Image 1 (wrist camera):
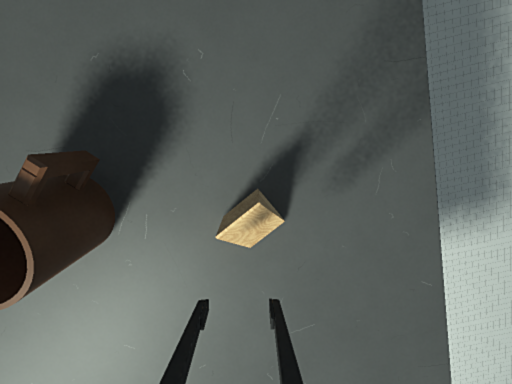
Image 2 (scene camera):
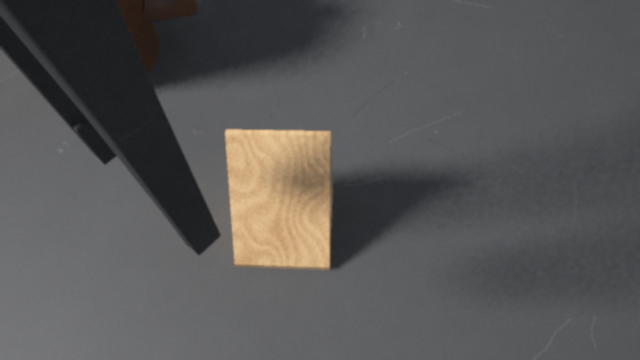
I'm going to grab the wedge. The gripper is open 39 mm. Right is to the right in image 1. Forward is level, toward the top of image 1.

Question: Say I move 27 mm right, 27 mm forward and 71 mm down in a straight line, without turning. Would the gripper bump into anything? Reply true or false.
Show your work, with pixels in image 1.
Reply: Path of the gripper's tip: (239, 303) to (273, 225)
Height above the table: 68 mm to -3 mm
After 52 mm, a finger hits the wedge at (237, 243).
Answer: true
